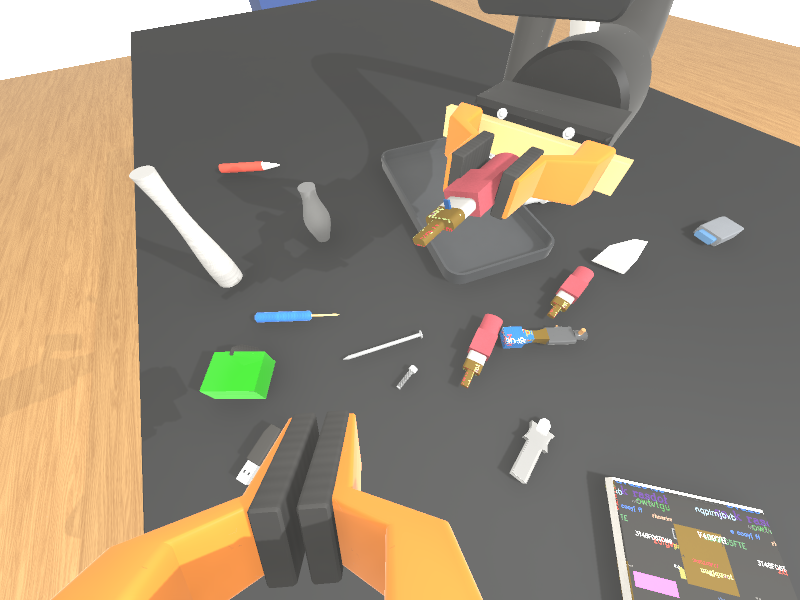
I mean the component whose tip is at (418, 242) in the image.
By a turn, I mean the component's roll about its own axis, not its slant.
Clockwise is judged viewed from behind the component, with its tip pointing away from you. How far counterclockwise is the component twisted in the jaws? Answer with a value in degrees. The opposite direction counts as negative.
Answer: -20
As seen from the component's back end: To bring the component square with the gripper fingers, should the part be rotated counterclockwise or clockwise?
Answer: counterclockwise
